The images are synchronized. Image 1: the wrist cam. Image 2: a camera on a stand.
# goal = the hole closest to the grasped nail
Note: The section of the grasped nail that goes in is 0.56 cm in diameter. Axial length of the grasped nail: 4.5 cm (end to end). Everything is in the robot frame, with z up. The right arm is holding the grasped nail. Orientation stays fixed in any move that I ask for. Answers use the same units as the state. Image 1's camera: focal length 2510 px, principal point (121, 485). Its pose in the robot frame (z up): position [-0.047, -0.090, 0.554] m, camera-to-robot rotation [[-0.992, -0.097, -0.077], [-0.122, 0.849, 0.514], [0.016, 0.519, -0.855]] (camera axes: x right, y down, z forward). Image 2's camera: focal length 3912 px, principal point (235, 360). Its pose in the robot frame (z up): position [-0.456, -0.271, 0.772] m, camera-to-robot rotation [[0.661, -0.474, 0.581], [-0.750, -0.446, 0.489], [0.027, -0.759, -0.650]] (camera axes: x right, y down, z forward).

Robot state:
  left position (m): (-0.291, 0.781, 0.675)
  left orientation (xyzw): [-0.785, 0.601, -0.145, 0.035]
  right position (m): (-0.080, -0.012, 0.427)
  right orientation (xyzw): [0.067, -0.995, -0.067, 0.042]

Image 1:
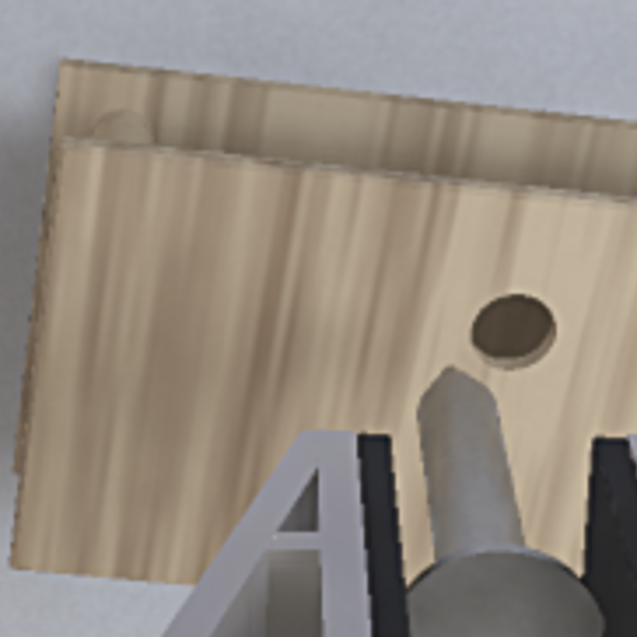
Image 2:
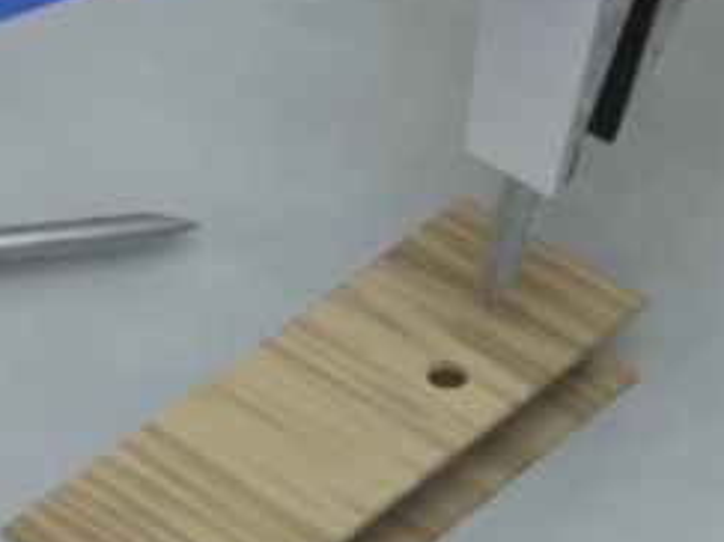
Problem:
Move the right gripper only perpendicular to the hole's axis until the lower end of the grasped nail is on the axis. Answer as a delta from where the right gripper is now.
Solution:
(-0.006, 0.001, 0.000)

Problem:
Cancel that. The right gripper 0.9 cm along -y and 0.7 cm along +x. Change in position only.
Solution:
(0.007, -0.009, 0.000)
